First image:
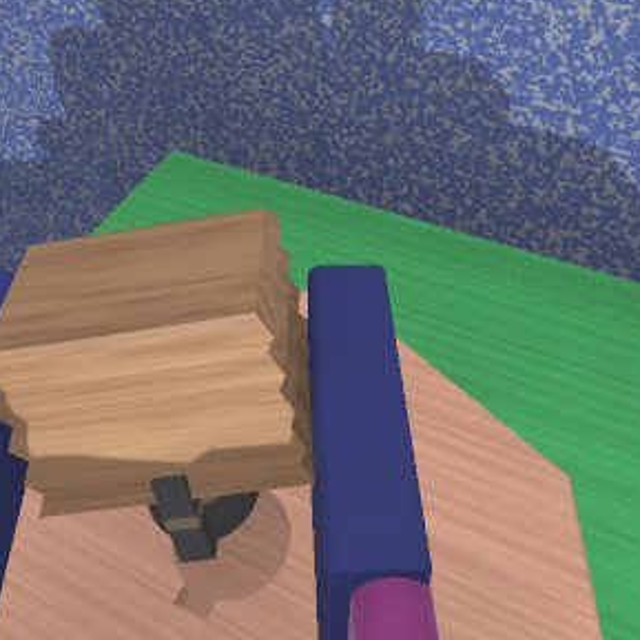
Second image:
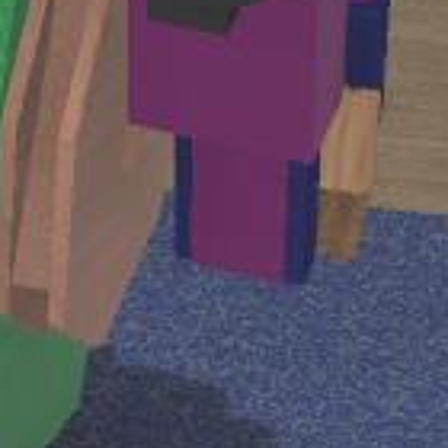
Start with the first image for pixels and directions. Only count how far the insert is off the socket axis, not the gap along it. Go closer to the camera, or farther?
Farther.
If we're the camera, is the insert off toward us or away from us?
toward us
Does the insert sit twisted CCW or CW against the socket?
It sits twisted 26° CCW.
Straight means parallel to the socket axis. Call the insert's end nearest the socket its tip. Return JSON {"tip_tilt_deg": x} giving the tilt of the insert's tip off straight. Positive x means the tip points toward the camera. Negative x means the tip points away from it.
{"tip_tilt_deg": 6}
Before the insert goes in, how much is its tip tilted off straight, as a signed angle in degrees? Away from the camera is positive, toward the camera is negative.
-6°
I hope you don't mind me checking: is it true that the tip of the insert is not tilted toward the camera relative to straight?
No
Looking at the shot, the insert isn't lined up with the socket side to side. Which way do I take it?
Right
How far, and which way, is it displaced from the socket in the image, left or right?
1.6 mm left
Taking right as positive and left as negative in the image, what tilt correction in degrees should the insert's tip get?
-7°
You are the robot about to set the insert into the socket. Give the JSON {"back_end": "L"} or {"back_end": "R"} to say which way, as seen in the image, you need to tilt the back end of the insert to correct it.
{"back_end": "R"}
